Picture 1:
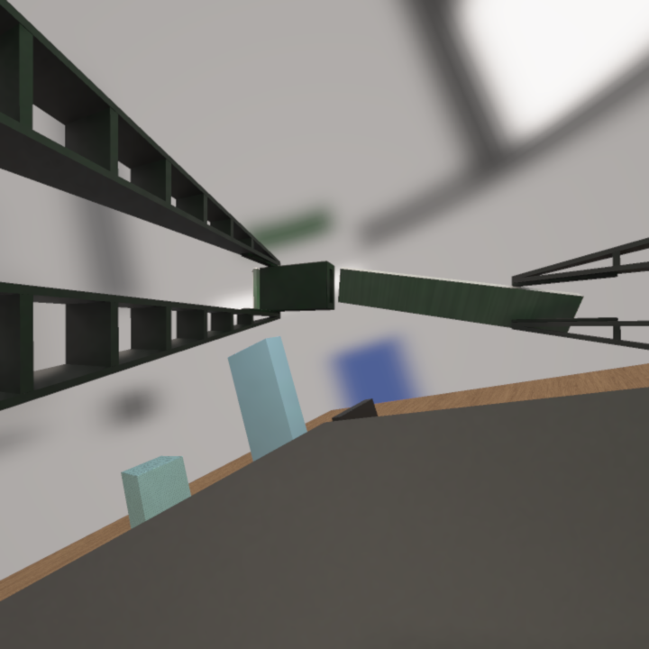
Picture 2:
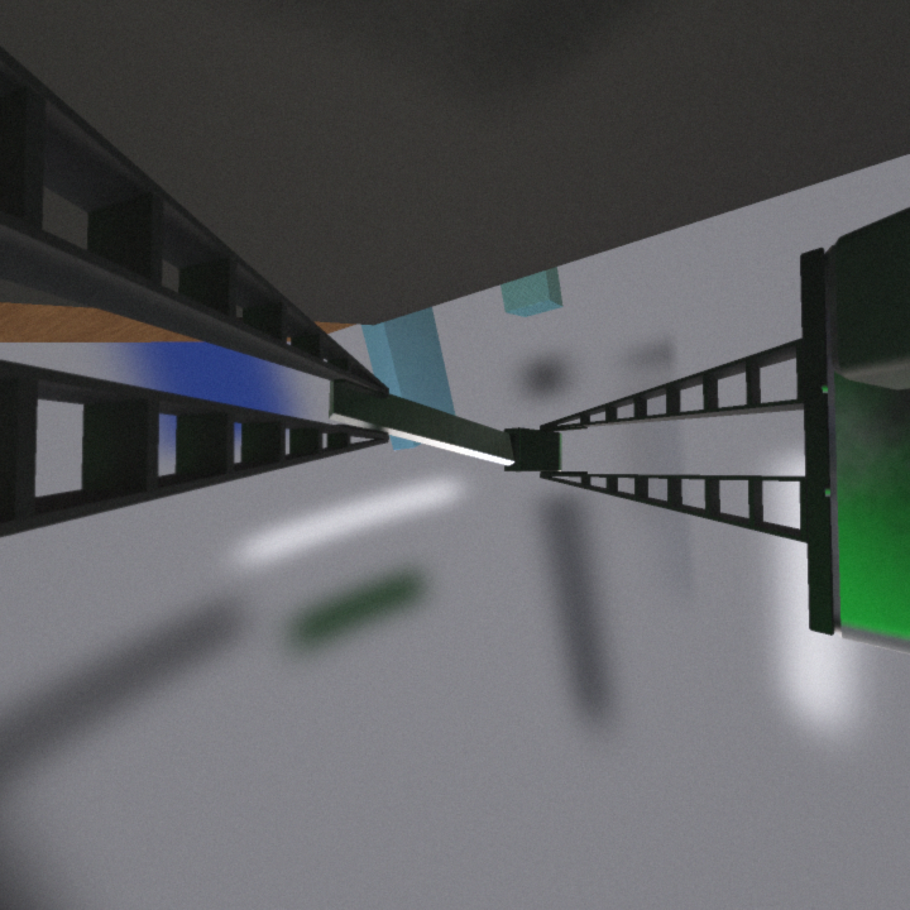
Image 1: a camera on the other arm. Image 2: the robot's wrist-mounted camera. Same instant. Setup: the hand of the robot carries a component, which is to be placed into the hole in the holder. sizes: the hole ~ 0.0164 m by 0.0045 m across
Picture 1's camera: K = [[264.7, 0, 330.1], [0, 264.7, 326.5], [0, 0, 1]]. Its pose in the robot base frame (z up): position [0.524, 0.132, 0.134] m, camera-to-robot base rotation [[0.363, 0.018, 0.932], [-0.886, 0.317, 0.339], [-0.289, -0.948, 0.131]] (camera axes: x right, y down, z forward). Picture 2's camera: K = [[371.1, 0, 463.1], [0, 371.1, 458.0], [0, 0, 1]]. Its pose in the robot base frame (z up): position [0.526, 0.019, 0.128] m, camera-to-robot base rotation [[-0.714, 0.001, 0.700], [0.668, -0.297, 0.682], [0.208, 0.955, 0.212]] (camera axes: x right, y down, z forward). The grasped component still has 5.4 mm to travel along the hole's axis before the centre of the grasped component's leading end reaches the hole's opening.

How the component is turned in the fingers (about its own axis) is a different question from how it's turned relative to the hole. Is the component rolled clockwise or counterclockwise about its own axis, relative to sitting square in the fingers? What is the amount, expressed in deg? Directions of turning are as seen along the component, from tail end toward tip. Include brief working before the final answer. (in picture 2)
Across its tip, its midline runs from (506, 435) to (511, 463)
Square in the fingers, that would run from (510, 433) to (507, 464)
So it's rolled about 22° counterclockwise
=> 22° counterclockwise
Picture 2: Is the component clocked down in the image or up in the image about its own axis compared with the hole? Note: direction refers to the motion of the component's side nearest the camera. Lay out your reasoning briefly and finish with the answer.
Across its tip, its midline runs from (506, 435) to (511, 463)
Matched to the hole, that would run from (510, 433) to (507, 464)
So it's rolled about 21° up in the image
=> up
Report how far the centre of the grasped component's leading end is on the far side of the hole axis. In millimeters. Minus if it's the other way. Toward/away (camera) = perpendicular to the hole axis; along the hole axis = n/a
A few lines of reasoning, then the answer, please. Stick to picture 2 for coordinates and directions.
Picture 2: tip at (509, 449), hole at (511, 449)
Picture 1: tip at (340, 284), hole at (331, 286)
Let g be the gap along the axis, d the offset away from picture 2's camera, and s the offset downward in picture 2
s ≈ -0.2 mm
In picture 2 it looks 1.3 mm out along the axis: 0.6 g + 0.8 d = 1.3
In picture 1 it looks 4.1 mm out along the axis: 0.93 g + 0.35 d + 0.09 s = 4.1
Solving: g = 5.3 mm, d = -2.4 mm
=> -2.4
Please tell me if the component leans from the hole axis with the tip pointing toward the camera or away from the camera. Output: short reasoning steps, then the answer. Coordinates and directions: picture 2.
Tip at (509, 449)
50 mm back along its center line: (428, 425)
If it were straight, that would be at (434, 445)
The difference has a component of 8.9 px away from the camera
At about 1.57 px/mm, that's 8.9 / 1.57 = 5.7 mm
Its tail end leans asin(5.7 / 50) = 7° that way, so its tip points toward the camera
=> toward
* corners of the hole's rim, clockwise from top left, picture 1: (329, 268), (332, 270), (332, 303), (329, 302)
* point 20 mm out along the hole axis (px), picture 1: (371, 283)
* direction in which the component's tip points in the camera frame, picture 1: [-0.95, -0.17, 0.26]
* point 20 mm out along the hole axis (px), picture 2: (486, 448)
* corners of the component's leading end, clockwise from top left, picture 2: (503, 437), (509, 433), (514, 462), (508, 465)
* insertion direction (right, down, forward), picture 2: [0.70, 0.02, 0.71]
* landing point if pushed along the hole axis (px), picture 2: (515, 449)
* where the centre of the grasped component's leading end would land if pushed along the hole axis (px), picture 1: (329, 285)
